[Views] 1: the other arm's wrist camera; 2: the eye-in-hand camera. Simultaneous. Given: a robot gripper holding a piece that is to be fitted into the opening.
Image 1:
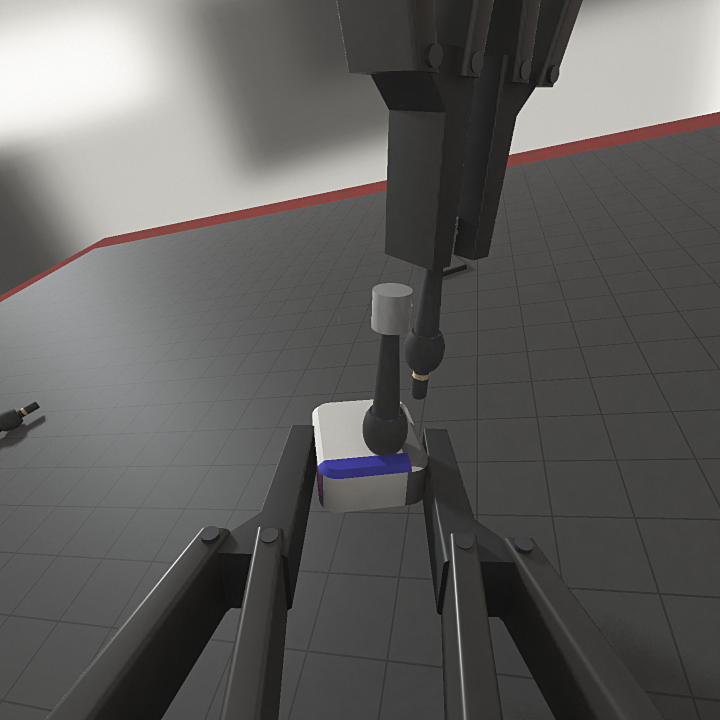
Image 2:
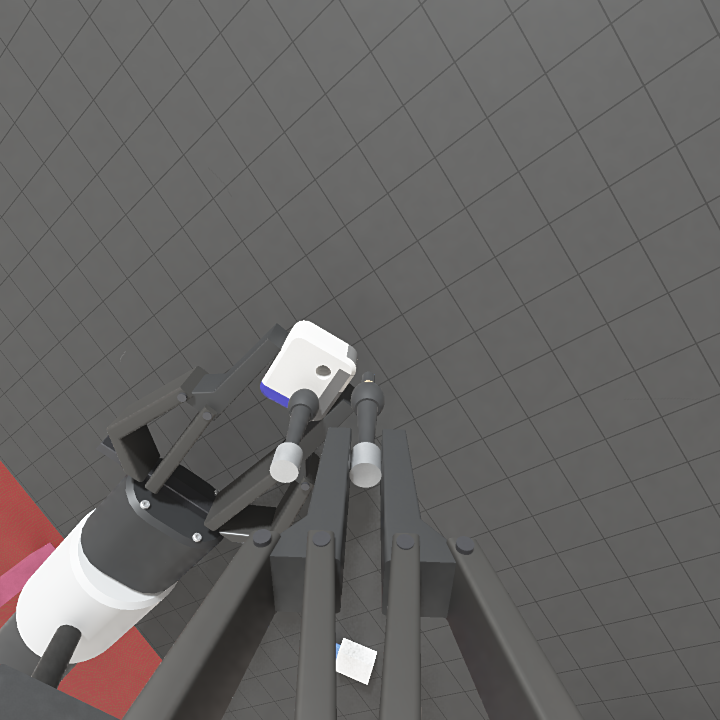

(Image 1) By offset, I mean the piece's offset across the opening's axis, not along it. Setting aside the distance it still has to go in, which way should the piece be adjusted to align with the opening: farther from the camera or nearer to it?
Nearer
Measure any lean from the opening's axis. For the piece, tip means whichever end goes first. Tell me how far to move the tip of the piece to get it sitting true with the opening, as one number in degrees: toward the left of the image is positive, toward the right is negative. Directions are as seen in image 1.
-2°
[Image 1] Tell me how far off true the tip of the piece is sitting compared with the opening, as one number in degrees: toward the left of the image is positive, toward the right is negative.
2°
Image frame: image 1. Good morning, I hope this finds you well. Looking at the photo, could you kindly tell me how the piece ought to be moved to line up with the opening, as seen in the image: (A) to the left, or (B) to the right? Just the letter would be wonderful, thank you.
A
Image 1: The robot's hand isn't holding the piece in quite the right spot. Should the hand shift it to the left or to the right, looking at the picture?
It should shift it to the left.
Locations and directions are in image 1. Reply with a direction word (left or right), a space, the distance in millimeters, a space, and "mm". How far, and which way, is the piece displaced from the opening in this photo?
right 15.9 mm
